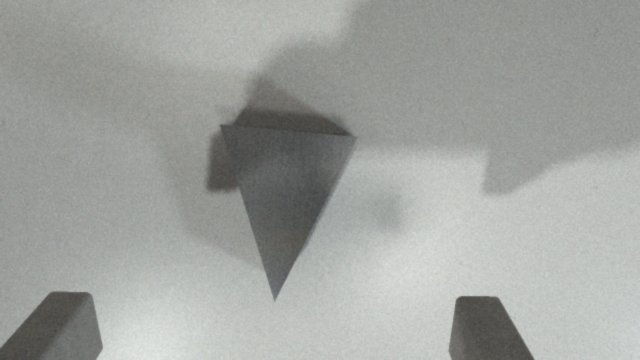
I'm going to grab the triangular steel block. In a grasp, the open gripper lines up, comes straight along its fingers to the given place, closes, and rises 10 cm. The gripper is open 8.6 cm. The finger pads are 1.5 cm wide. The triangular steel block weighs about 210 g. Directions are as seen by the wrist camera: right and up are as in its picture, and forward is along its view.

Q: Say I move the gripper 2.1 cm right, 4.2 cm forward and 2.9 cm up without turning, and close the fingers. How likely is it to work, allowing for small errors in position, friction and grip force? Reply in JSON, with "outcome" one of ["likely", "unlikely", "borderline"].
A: {"outcome": "likely"}

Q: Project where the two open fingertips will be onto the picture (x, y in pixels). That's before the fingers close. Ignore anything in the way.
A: (220, 196) and (478, 199)

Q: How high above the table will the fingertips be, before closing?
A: 1.3 cm

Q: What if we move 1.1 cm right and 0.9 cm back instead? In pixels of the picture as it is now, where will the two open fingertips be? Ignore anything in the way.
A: (130, 332) and (511, 336)

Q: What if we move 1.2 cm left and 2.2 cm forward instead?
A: (92, 298) and (389, 302)

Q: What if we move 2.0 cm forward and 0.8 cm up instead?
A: (132, 270) and (431, 273)
